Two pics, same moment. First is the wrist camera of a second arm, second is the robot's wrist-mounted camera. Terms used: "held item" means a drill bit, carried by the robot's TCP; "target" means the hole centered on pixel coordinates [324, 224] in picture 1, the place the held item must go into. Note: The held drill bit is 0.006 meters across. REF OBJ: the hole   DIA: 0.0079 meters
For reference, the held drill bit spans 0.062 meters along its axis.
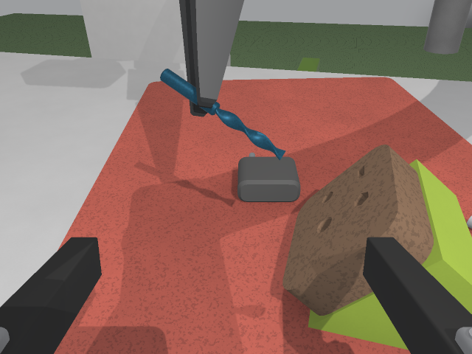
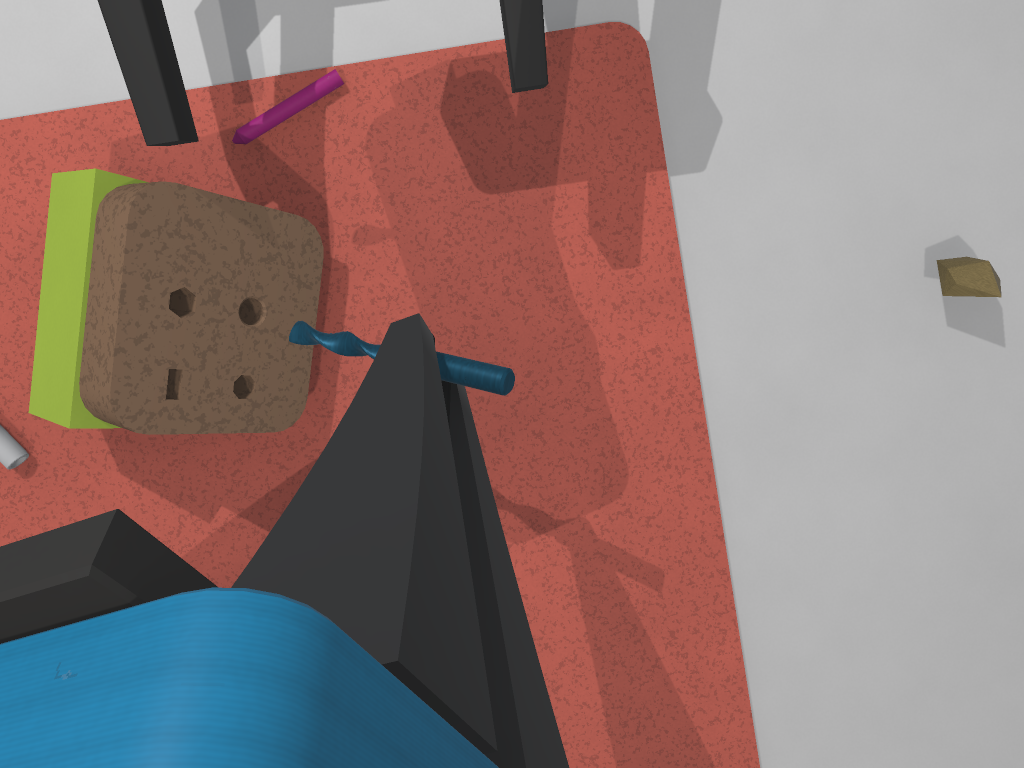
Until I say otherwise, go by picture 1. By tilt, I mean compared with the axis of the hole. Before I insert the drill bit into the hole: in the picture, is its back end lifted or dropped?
Dropped
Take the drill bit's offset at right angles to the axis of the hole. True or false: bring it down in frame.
True
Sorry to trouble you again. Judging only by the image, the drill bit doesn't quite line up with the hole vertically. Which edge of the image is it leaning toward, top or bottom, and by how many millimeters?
Top, 11.1 mm
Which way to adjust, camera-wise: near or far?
Far.
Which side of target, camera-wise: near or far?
Near.
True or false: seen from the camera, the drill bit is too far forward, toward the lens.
True
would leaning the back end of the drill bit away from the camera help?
no
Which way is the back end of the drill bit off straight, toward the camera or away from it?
Away from the camera, by 9°.
